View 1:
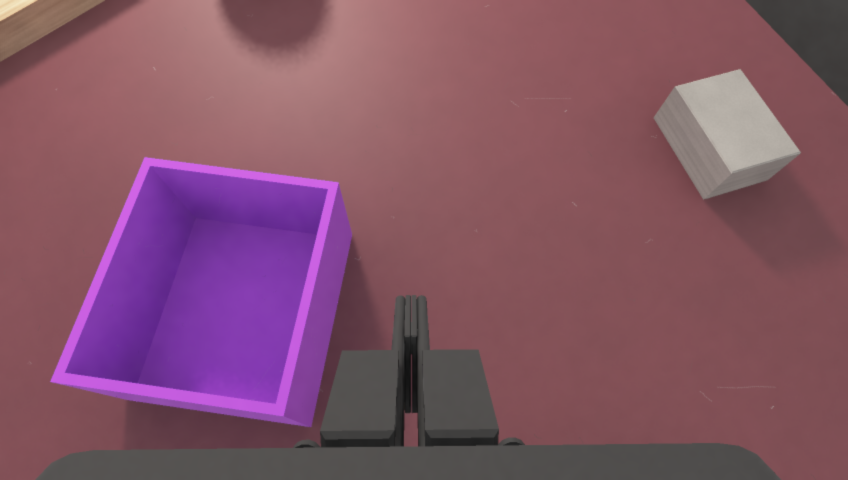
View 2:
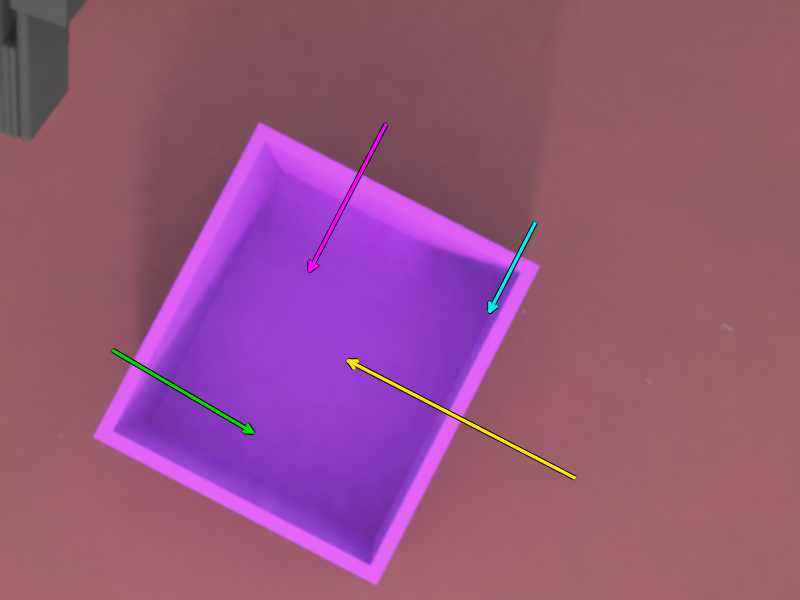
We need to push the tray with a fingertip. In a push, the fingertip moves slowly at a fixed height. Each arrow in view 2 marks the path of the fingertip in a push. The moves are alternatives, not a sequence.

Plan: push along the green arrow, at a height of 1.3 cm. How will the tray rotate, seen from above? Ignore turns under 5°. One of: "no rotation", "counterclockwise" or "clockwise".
counterclockwise

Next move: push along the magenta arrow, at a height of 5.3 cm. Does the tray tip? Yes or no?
No
